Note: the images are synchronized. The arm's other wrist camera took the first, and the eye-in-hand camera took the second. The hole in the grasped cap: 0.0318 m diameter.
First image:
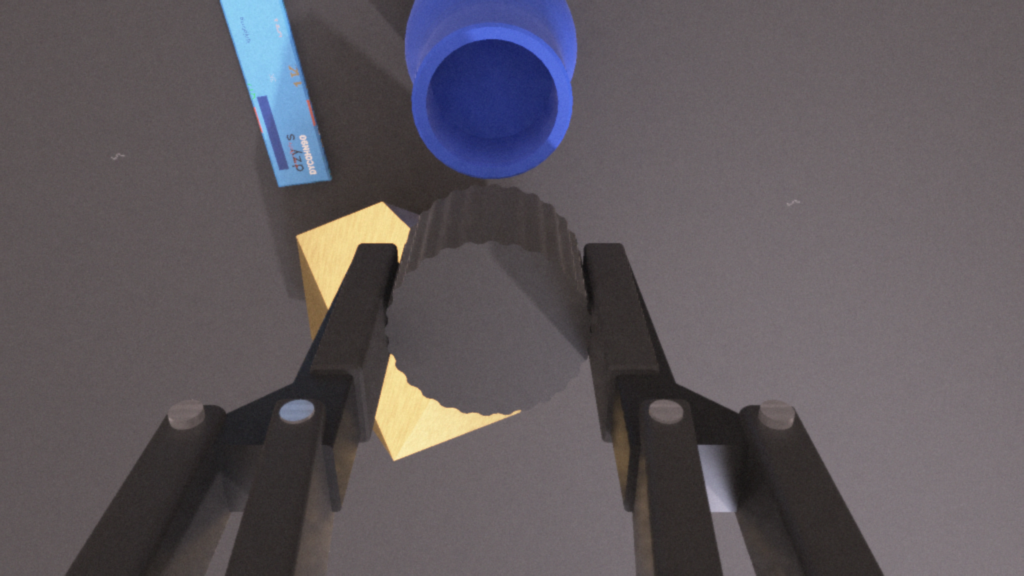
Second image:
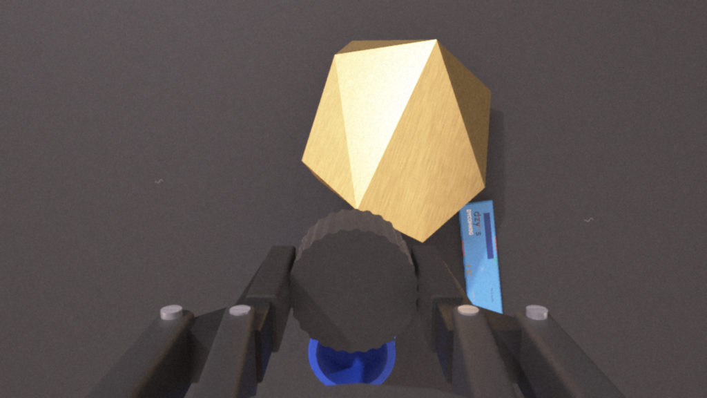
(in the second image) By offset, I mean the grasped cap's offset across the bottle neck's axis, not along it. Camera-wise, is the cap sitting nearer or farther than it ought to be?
nearer
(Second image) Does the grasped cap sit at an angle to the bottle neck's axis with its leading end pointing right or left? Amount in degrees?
2 degrees left
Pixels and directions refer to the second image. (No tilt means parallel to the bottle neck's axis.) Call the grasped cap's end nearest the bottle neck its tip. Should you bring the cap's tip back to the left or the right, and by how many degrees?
The right, 2°
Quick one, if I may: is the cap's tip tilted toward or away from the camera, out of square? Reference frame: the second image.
Toward
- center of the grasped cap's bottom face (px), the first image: (491, 267)
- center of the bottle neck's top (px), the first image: (492, 106)
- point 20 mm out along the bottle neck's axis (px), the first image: (493, 145)
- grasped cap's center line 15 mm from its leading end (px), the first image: (490, 304)
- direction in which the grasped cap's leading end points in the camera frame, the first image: [0.00, -0.49, 0.87]
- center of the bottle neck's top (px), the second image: (351, 354)
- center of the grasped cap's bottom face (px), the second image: (353, 263)
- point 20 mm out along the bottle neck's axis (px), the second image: (350, 383)
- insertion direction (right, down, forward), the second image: [0.03, -0.15, 0.99]
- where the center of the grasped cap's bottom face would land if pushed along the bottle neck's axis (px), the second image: (353, 260)
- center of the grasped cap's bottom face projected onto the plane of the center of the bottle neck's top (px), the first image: (491, 259)
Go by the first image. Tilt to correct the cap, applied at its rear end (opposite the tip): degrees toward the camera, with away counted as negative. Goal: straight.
-2°
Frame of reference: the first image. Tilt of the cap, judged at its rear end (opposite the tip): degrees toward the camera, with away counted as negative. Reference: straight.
2°
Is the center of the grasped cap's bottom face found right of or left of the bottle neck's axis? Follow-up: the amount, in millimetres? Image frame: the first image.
0.6 mm left
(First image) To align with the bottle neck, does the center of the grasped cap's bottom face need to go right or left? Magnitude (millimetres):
0.6 mm right
